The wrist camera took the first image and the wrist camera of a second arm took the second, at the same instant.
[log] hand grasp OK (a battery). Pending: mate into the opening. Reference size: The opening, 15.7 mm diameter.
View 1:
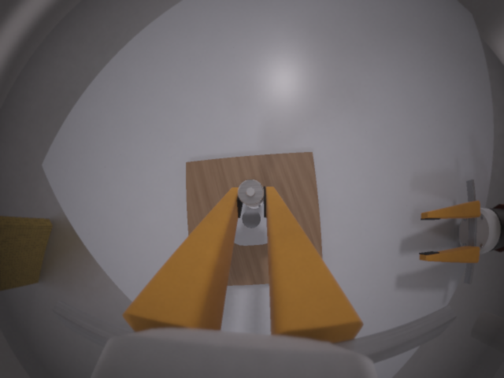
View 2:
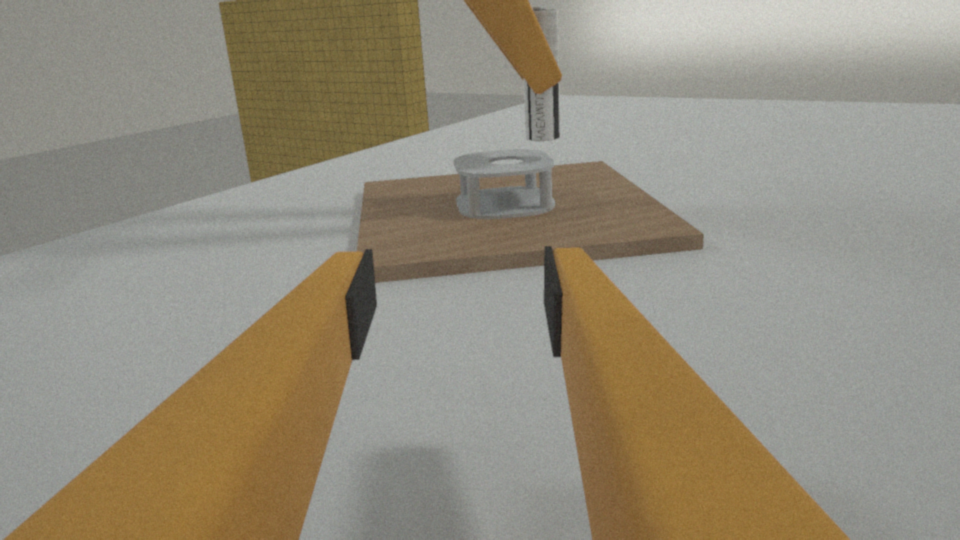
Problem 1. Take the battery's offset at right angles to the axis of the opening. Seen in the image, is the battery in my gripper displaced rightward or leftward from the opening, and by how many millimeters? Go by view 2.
Rightward, 15 mm
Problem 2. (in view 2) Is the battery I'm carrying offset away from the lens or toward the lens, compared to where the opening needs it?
It's offset toward the lens.
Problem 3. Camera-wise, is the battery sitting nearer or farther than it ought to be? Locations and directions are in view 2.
nearer
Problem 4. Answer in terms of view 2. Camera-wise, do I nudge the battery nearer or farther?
farther
